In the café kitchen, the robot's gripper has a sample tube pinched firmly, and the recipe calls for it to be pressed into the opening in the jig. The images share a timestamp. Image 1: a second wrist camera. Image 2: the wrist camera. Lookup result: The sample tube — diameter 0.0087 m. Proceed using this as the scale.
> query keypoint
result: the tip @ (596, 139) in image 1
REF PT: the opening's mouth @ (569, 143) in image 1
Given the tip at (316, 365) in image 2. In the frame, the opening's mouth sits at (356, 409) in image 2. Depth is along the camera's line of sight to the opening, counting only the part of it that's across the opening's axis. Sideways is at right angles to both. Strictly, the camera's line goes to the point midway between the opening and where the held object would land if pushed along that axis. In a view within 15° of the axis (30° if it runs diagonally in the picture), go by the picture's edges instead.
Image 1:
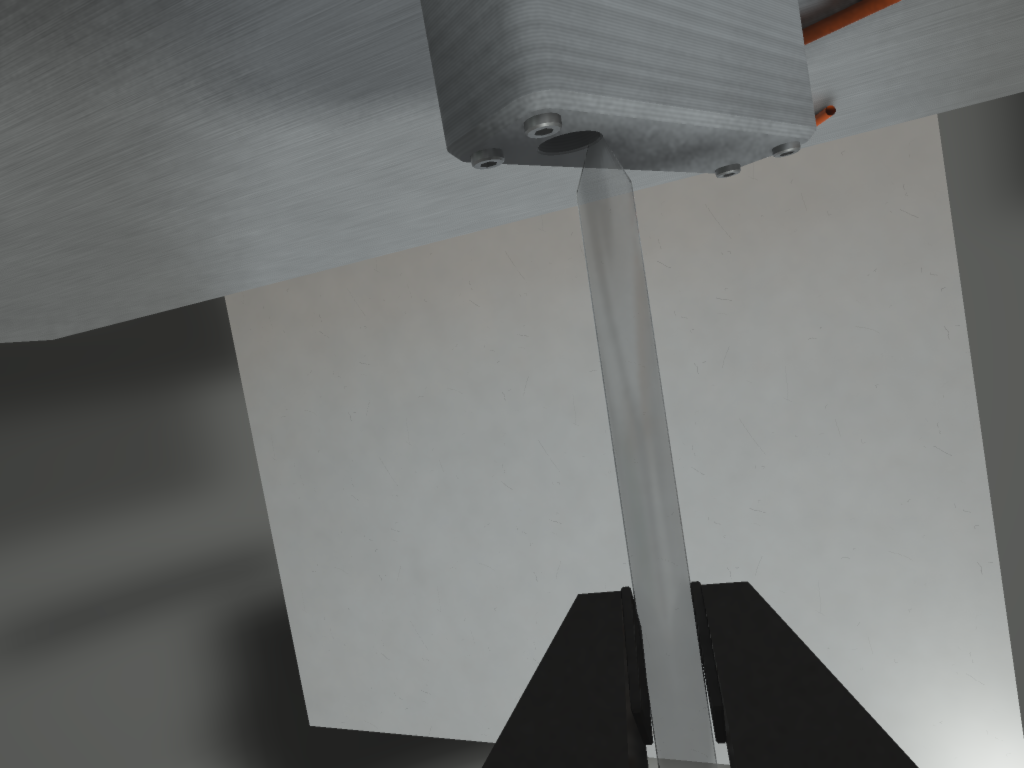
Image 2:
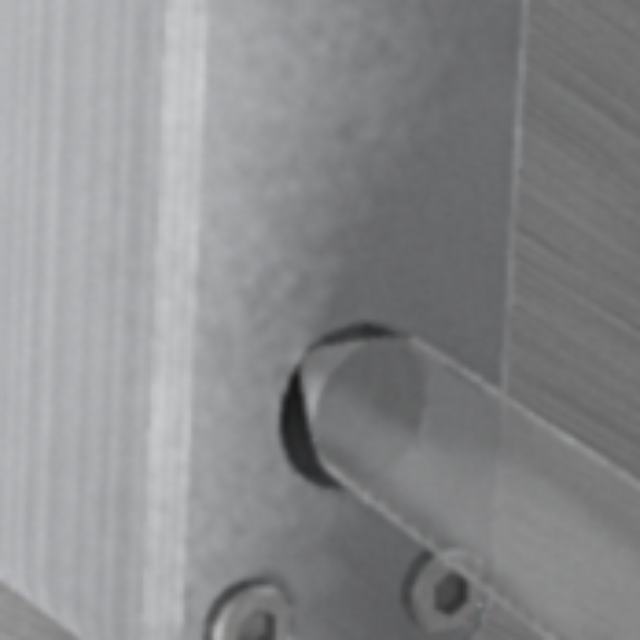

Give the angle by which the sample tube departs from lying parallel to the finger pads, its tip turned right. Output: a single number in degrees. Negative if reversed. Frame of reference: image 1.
+1
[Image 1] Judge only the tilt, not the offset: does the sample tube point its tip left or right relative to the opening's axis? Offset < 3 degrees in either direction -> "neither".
neither
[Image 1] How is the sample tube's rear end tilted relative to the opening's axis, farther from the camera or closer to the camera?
closer
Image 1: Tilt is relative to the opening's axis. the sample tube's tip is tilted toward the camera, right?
no
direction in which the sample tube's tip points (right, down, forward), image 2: [-0.56, -0.20, 0.80]
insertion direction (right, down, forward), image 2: [-0.61, -0.12, 0.79]
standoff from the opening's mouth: 0 mm
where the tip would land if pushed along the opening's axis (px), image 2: (314, 364)
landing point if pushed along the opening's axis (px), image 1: (596, 137)
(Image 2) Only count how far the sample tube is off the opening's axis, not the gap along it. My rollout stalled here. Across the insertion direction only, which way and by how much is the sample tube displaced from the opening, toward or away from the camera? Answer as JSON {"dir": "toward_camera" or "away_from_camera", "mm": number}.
{"dir": "toward_camera", "mm": 4}
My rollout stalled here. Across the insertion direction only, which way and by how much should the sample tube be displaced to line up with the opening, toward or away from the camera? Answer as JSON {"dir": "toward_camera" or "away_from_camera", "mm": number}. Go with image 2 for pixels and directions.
{"dir": "away_from_camera", "mm": 4}
